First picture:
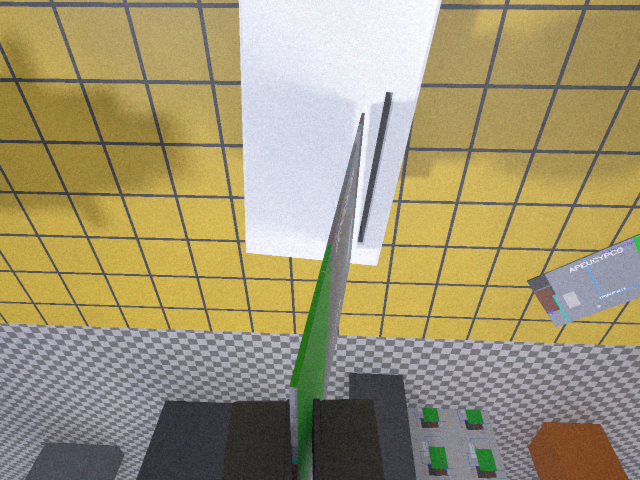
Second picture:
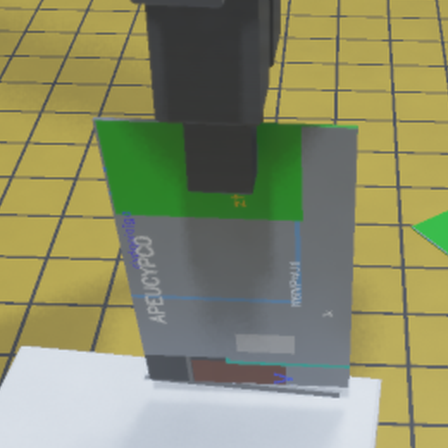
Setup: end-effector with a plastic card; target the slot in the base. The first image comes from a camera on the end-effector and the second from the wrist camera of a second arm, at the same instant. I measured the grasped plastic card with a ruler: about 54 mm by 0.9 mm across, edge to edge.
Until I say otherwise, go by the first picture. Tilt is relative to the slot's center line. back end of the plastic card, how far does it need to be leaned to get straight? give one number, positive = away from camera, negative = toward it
+2°

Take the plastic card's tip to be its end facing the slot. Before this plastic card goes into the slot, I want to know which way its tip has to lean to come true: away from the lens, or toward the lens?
Toward the lens

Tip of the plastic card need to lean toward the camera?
Yes

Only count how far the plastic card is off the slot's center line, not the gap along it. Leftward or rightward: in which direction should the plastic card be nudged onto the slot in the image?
Rightward

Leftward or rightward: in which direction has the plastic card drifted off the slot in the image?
Leftward

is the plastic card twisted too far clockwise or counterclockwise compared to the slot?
counterclockwise

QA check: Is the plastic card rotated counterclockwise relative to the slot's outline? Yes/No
Yes

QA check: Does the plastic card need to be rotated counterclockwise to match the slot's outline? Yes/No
No

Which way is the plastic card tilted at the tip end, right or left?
Right

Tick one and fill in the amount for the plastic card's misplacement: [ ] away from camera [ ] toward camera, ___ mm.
Away from camera, 2.1 mm

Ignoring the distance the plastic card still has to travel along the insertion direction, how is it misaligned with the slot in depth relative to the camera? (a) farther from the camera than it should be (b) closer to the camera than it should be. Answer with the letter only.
a
